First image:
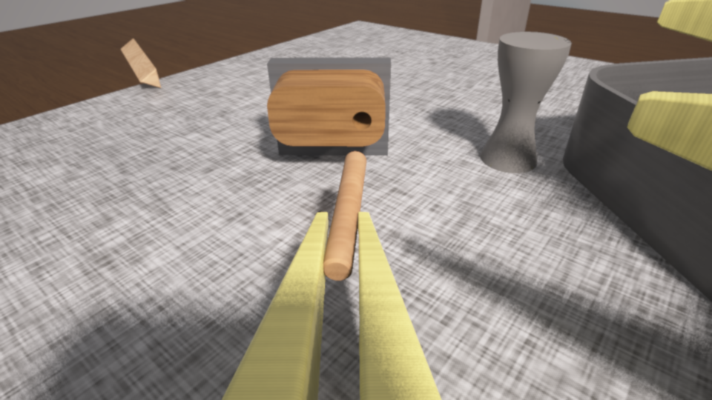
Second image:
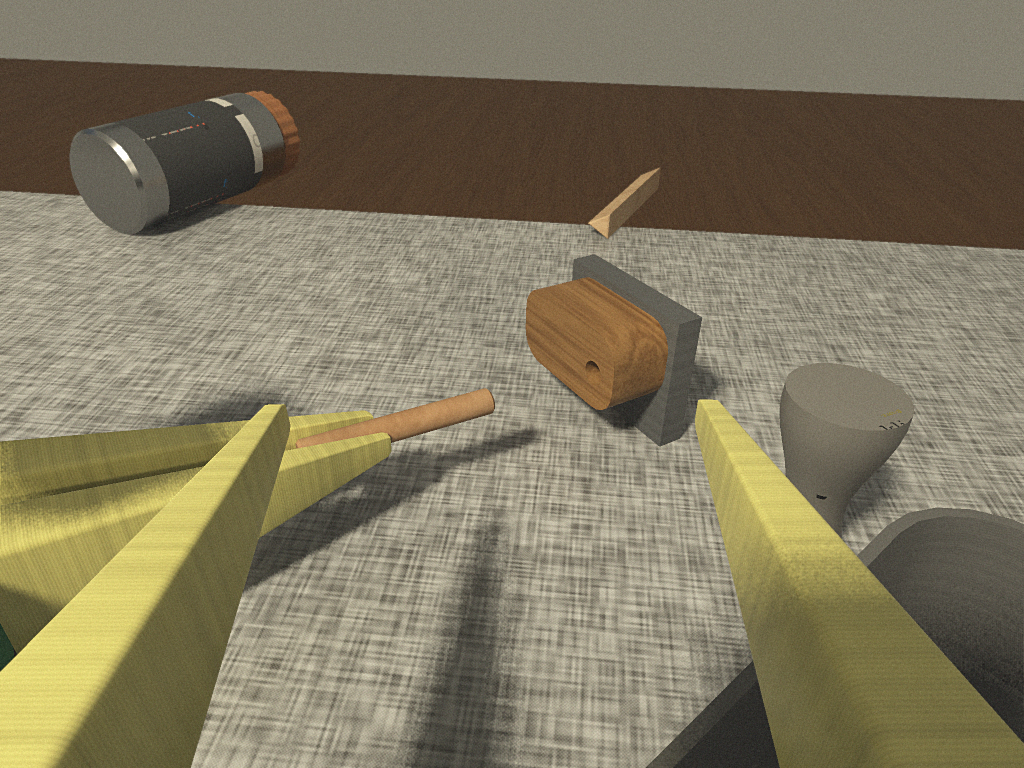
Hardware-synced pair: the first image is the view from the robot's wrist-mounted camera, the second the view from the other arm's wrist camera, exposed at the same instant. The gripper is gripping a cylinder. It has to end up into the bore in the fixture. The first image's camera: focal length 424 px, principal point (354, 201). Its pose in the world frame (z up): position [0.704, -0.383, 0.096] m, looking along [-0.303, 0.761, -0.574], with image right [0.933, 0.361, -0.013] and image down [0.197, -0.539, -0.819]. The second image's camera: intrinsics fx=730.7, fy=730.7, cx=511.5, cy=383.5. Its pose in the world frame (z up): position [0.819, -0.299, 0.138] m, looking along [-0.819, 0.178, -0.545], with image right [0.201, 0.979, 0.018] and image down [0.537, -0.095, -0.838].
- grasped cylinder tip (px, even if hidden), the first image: (355, 160)
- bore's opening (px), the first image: (362, 120)
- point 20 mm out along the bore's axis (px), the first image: (360, 144)
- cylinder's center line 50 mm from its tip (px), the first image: (337, 267)
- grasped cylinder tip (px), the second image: (490, 400)
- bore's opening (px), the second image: (593, 373)
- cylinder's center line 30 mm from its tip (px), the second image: (383, 430)
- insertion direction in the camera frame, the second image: [0.86, -0.27, 0.44]
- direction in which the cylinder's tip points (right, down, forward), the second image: [0.89, -0.24, 0.40]
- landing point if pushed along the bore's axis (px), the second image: (590, 368)
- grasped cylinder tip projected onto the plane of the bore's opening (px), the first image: (358, 118)
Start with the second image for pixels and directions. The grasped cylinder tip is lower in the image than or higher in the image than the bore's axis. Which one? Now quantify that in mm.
higher, 1.6 mm
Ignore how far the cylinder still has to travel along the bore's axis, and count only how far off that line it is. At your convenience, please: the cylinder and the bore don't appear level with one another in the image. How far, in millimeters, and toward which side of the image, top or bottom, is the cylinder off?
Toward the top, 1.6 mm
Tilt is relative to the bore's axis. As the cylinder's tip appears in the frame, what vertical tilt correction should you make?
Tip tilted up
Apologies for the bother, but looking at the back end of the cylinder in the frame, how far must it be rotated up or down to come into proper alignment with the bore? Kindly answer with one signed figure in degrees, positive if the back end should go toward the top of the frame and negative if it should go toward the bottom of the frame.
-1.7°
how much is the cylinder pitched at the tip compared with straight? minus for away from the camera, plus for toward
+2.6°
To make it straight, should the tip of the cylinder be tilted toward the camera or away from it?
The tip should be tilted 2.6° away from the camera.
